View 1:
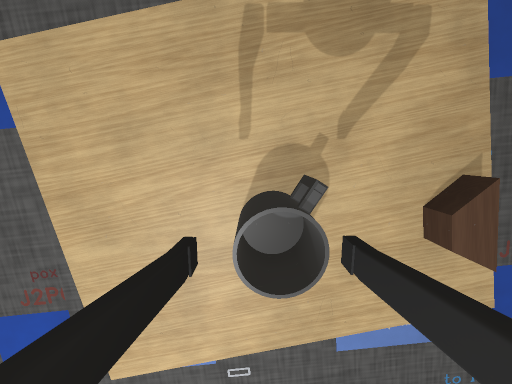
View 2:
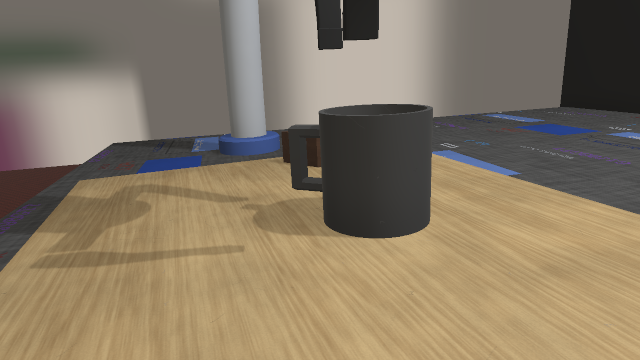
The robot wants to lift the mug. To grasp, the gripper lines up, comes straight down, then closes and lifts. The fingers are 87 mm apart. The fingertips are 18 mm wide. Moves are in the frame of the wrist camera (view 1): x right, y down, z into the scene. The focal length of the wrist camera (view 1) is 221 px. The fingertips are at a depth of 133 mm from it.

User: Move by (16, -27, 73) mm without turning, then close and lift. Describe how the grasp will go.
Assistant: It's held firmly, and lifts cleanly.

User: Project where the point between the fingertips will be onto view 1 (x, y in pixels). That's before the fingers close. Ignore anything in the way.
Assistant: (282, 200)

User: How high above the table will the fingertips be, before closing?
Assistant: 48 mm
